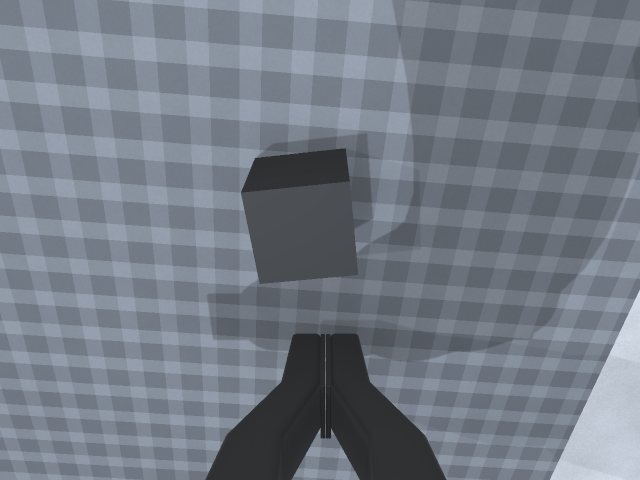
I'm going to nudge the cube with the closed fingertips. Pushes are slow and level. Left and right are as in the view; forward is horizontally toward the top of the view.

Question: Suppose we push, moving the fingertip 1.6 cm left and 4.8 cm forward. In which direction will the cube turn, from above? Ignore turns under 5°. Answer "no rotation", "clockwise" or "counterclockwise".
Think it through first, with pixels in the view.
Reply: The push goes from [325, 359] to [268, 225].
In the view, it goes mostly up.
The center of mass is at [304, 213].
The push's line passes left of the center of mass.
Pushing up, left of the center of mass, turns it clockwise.
Answer: clockwise
